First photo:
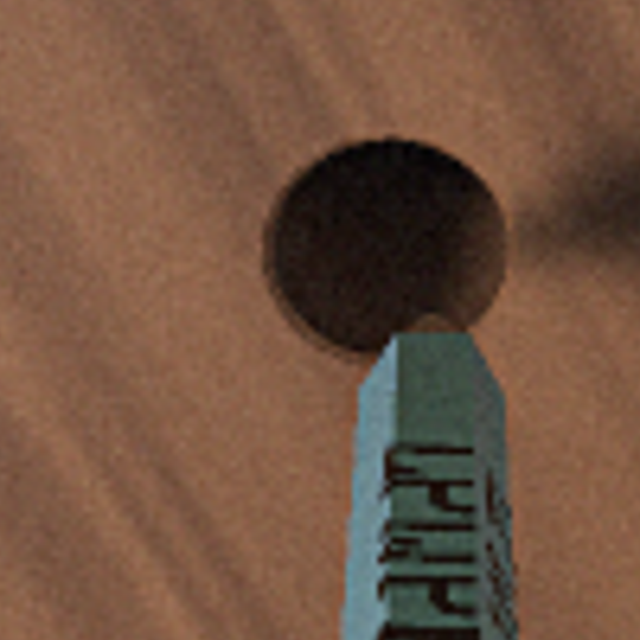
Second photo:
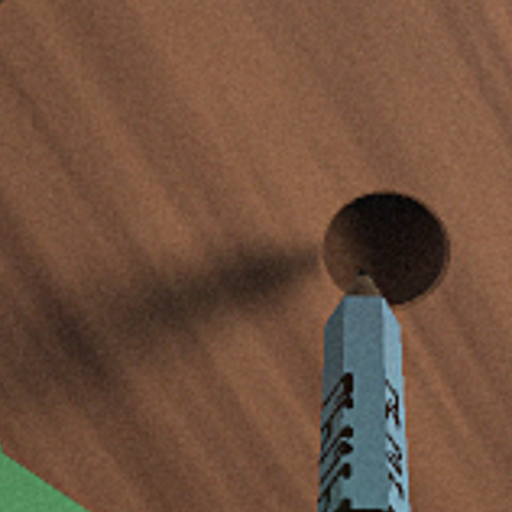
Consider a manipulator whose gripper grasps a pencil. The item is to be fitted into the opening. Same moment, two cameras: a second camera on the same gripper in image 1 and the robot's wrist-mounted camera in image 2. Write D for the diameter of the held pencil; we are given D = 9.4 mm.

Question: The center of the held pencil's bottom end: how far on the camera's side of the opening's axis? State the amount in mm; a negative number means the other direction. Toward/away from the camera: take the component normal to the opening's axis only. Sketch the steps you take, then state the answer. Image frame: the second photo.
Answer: The second photo: leading end at (362, 271), opening at (384, 252)
The first photo: leading end at (432, 315), opening at (390, 253)
Let g be the gap along the axis, d the offset away from the second photo's camera, and s the offset to the right in the second photo
s ≈ -3.0 mm
In the second photo it looks 2.5 mm out along the axis: 0.38 g + 0.93 d + 0.02 s = 2.5
In the first photo it looks 4.2 mm out along the axis: 0.39 g - 0.92 d + 0.04 s = 4.2
Solving: g = 8.9 mm, d = -0.9 mm
Answer: 0.9

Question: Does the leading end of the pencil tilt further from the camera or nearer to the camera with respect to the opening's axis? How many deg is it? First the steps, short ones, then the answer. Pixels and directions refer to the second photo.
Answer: If it were straight, the pencil would be seen about 23° from end-on
It's seen about 27° from end-on
Its back end leans 27 - 23 = 4° further from the camera, so its leading end points nearer to the camera
Answer: 4° nearer

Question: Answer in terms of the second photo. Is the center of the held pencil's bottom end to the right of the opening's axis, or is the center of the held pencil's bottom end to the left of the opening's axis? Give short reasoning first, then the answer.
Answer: Leading end at (362, 271), opening at (384, 252)
Gap along the axis ≈ 9.1 mm
Pushed straight in, it lands at (362, 246)
Its miss has a component of 21.7 px to the left
Scale that way ≈ 7.17 px/mm
Offset = 21.7 / 7.17 = 3.0 mm
Answer: Left

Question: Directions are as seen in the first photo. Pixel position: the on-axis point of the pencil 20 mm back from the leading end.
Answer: (431, 423)

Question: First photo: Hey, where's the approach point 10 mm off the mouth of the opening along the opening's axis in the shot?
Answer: (388, 309)

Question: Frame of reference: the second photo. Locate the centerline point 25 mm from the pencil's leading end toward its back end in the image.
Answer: (362, 367)

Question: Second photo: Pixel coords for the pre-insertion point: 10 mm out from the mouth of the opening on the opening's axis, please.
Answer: (384, 280)

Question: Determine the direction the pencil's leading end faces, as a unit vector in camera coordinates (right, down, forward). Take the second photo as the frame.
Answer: [-0.01, -0.54, 0.84]

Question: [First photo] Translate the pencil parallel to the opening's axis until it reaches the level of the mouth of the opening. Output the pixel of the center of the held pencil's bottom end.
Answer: (432, 264)

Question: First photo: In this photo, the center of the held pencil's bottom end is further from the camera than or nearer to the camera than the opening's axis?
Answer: Further
